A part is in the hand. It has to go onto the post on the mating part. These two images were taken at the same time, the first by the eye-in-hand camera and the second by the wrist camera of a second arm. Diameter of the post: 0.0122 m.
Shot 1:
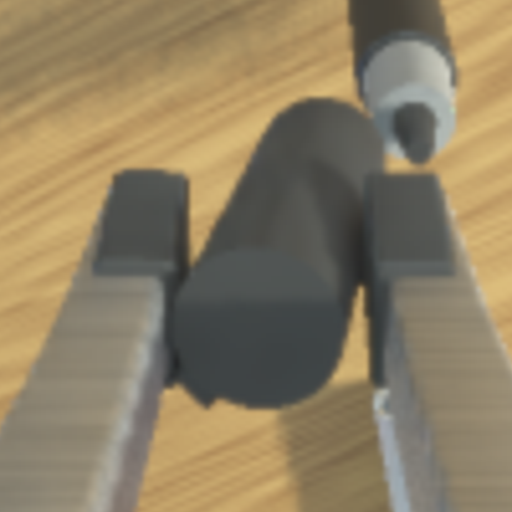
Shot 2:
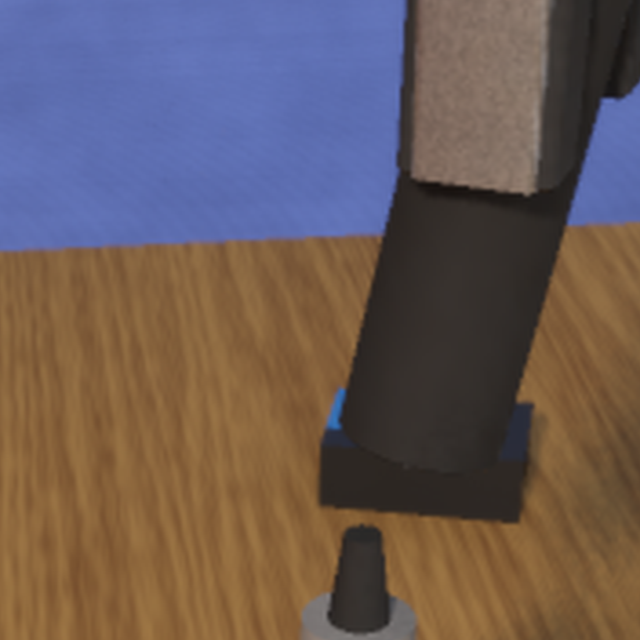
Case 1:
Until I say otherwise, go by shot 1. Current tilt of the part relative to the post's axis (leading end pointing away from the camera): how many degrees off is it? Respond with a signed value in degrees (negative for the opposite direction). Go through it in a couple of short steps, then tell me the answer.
Leading end at (322, 159)
50 mm back along its center line: (263, 316)
If it were straight, that would be at (332, 390)
The difference has a component of 74.9 px nearer to the camera
At about 8.95 px/mm, that's 74.9 / 8.95 = 8.4 mm
Its rear end leans asin(8.4 / 50) = 10° that way, so its leading end points further from the camera
=> 10
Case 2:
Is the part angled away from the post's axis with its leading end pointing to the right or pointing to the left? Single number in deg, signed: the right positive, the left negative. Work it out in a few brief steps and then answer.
Leading end at (322, 159)
50 mm back along its center line: (263, 316)
If it were straight, that would be at (332, 390)
The difference has a component of 58.5 px to the left
At about 10.64 px/mm, that's 58.5 / 10.64 = 5.5 mm
Its rear end leans asin(5.5 / 50) = 6° that way, so its leading end points to the right
=> 6
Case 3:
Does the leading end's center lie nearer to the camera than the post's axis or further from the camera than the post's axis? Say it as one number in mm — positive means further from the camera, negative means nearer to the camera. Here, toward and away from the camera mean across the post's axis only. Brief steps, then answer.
Shot 1: leading end at (322, 159), post at (419, 153)
Shot 2: leading end at (418, 439), post at (363, 533)
Let g be the gap along the axis, d the offset away from shot 1's camera, and s the offset to the right in shot 1
s ≈ -12.1 mm
In shot 1 it looks -1.3 mm out along the axis: 0.44 g + 0.9 d + 0.06 s = -1.3
In shot 2 it looks 9.3 mm out along the axis: 0.88 g + 0.09 d - 0.47 s = 9.3
Solving: g = 4.4 mm, d = -2.8 mm
=> -2.8
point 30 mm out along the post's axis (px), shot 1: (439, 272)
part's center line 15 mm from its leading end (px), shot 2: (457, 292)
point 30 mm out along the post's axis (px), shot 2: (377, 229)
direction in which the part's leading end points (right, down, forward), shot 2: [-0.17, 0.84, 0.52]
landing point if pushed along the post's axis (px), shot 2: (416, 479)
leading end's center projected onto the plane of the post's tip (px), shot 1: (322, 144)
